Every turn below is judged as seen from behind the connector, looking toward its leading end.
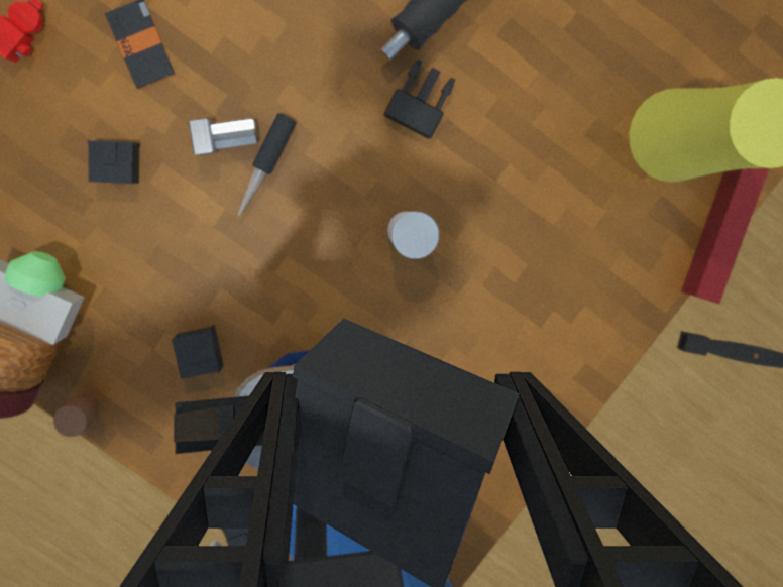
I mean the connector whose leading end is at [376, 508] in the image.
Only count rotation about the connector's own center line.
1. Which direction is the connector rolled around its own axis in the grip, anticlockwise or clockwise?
Clockwise

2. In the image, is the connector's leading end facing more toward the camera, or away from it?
Away
